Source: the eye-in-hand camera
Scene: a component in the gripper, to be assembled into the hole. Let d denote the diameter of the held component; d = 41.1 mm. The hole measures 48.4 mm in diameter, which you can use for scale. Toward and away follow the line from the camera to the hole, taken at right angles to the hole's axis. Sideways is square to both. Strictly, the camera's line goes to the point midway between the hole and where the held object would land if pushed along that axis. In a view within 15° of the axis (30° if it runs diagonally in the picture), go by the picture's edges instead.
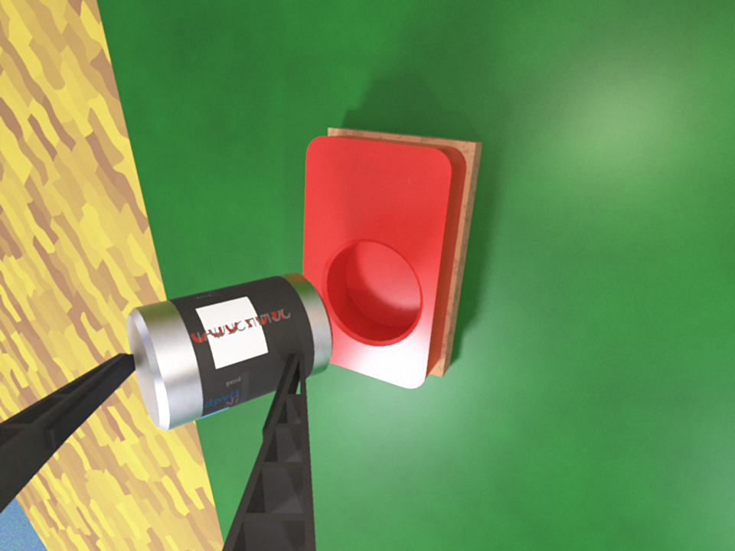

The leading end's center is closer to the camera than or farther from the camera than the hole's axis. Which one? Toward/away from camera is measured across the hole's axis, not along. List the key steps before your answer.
Leading end at [307, 322], hole at [369, 294]
Gap along the axis ≈ 41.6 mm
Pushed straight in, it lands at [356, 290]
Its miss has a component of 8.4 px farther from the camera
Scale that way ≈ 1.81 px/mm
Offset = 8.4 / 1.81 = 4.6 mm
Final answer: farther

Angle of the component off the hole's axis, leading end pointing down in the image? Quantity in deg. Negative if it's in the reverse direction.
15

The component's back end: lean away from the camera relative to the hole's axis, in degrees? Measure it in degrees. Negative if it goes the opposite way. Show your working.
If it were straight, the component would be seen about 41° from end-on
It's seen about 64° from end-on
Its back end leans 64 - 41 = 23° farther from the camera, so its leading end points closer to the camera
Final answer: 23

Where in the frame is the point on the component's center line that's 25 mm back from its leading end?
[247, 340]

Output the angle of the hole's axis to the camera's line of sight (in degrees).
33
